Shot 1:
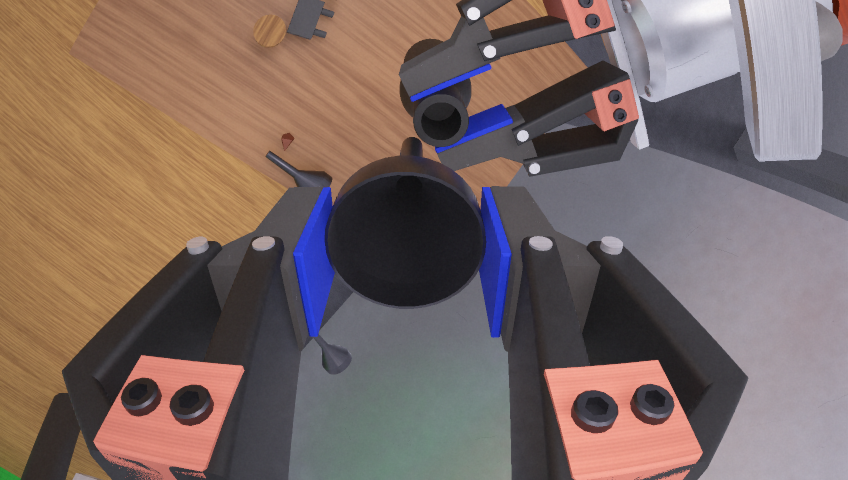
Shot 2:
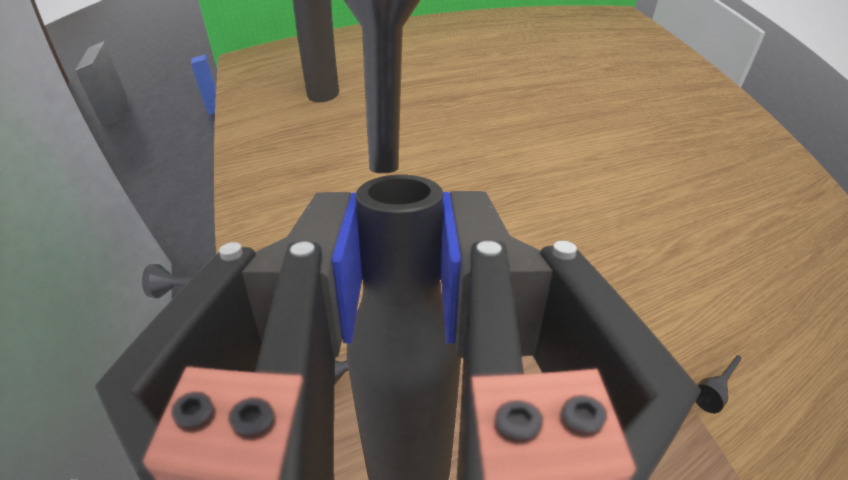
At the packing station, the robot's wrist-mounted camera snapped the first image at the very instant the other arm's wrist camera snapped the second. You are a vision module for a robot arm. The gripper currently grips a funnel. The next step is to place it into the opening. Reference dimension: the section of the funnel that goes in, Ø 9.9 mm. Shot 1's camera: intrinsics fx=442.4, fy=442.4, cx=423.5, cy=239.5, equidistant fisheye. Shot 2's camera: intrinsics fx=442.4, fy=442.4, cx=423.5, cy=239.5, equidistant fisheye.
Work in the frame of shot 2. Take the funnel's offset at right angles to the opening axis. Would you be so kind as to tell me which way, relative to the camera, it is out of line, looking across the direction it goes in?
Away from the camera

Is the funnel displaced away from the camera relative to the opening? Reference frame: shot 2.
Yes

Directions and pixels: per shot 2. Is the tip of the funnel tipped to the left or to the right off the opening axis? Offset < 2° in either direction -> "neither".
neither

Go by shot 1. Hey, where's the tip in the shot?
(412, 146)

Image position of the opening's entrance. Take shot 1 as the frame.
(441, 121)

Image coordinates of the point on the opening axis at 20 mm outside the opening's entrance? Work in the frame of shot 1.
(444, 138)

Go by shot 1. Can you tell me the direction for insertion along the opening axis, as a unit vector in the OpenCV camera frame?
[-0.02, -0.53, 0.85]

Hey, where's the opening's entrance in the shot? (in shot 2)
(399, 190)

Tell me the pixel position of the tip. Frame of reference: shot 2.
(383, 168)

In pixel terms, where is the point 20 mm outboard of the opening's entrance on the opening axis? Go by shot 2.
(397, 108)

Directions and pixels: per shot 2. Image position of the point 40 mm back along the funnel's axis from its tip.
(382, 15)

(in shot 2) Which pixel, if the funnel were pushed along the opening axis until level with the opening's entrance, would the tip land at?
(384, 168)

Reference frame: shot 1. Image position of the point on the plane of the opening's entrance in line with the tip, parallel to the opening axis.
(412, 146)
